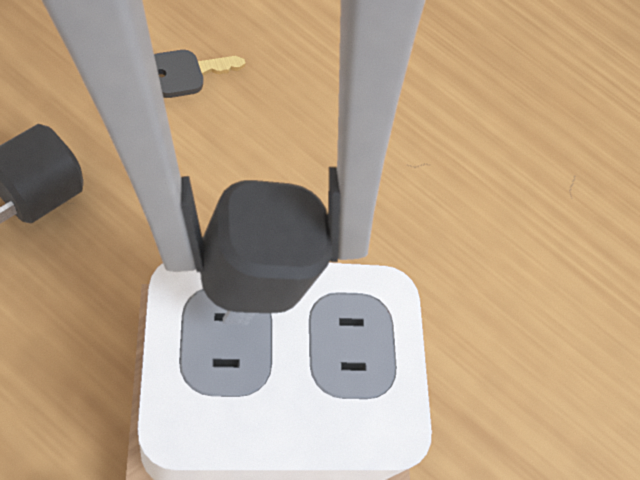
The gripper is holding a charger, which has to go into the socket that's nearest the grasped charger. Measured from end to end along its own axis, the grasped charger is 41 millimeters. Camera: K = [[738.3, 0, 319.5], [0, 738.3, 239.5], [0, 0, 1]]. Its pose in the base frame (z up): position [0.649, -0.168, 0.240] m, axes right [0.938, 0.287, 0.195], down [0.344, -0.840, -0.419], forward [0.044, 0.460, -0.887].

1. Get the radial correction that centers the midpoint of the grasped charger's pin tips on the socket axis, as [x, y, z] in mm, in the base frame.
[1.8, -7.1, 0.0]

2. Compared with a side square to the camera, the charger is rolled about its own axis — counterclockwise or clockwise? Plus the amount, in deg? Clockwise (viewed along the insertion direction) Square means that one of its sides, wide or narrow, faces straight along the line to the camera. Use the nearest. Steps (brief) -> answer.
Across its bottom, its midline runs from [221, 298] to [245, 299]
Square to the camera, that would run from [223, 292] to [244, 305]
So it's rolled about 31° counterclockwise
Final answer: Counterclockwise, 31°

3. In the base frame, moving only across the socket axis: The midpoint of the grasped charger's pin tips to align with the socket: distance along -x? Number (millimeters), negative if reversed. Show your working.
Move right ≈ 1.1 mm, along [1.00, 0.10, 0.00]
Move farther from the camera ≈ -7.3 mm, along [-0.10, 1.00, 0.00]
x: 1.1 × 1.0 + -7.3 × -0.1 = 1.8 mm
Final answer: -1.8

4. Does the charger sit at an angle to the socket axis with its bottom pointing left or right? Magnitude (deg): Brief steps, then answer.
Bottom at [233, 298]
30 mm back along its center line: [264, 247]
If it were straight, that would be at [246, 251]
The difference has a component of 16.4 px right
At about 4.51 px/mm, that's 16.4 / 4.51 = 3.6 mm
Its top leans asin(3.6 / 30) = 7° that way, so its bottom points left
Final answer: Left, 7°

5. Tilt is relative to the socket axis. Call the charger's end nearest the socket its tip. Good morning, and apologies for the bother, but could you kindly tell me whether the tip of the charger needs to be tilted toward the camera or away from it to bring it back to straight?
Away

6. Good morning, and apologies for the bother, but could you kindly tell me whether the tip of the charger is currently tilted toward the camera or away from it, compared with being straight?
Toward

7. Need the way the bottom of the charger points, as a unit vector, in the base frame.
[-0.11, -0.09, -0.99]

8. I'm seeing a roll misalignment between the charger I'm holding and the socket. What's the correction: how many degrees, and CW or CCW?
3° CW

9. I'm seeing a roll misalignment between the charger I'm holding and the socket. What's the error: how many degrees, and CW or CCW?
3° CCW

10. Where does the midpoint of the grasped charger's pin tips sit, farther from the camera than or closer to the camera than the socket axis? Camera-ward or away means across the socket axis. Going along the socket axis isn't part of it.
Farther

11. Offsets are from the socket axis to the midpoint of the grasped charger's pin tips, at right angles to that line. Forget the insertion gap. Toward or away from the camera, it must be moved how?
Toward the camera

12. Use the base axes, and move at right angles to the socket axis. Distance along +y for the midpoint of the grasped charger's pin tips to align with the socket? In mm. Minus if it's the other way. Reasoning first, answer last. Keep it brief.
Move right ≈ 1.1 mm, along [1.00, 0.10, 0.00]
Move farther from the camera ≈ -7.3 mm, along [-0.10, 1.00, 0.00]
y: 1.1 × 0.1 + -7.3 × 1.0 = -7.2 mm
Final answer: -7.2
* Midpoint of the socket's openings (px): [226, 340]
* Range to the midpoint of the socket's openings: 20.1 cm
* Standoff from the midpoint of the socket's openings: 11.9 mm
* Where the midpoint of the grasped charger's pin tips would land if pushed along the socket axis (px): [229, 314]
